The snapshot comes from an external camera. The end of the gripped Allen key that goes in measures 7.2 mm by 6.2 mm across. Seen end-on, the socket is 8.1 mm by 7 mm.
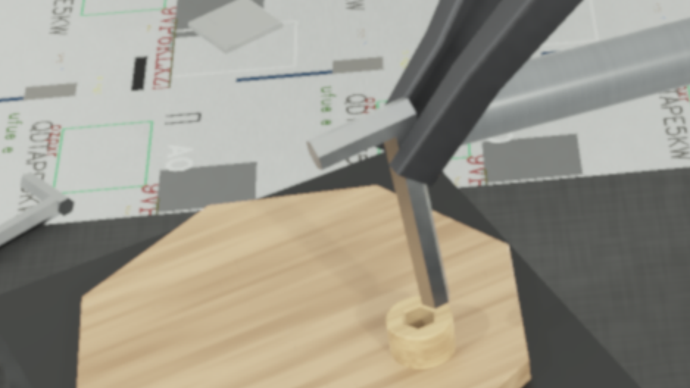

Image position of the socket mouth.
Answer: (418, 316)

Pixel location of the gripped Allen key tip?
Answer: (436, 299)

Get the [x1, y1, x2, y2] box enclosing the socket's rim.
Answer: [403, 305, 434, 327]

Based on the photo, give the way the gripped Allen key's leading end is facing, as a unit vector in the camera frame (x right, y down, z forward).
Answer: [0.08, 0.65, 0.76]

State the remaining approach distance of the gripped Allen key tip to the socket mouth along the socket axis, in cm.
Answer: 1.04 cm

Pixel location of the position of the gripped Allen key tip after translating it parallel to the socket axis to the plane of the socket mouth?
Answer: (440, 333)

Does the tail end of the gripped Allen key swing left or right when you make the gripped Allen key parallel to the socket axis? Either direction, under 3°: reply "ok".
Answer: Right

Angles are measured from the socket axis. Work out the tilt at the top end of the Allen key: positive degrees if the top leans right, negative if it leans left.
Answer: -4°

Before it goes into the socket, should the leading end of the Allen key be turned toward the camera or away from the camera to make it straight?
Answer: toward

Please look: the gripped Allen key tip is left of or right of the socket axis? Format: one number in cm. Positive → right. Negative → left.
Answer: 0.45

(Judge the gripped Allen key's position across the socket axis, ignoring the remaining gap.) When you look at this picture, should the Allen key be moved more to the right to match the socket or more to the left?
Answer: left

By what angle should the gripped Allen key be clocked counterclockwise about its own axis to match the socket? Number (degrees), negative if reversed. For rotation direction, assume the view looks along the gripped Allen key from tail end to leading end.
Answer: 0

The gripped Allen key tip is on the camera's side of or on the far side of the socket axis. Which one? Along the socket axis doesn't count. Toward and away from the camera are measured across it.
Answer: Camera's side

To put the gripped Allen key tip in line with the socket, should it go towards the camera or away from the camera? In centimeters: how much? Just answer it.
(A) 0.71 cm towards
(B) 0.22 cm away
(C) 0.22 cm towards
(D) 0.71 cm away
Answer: D
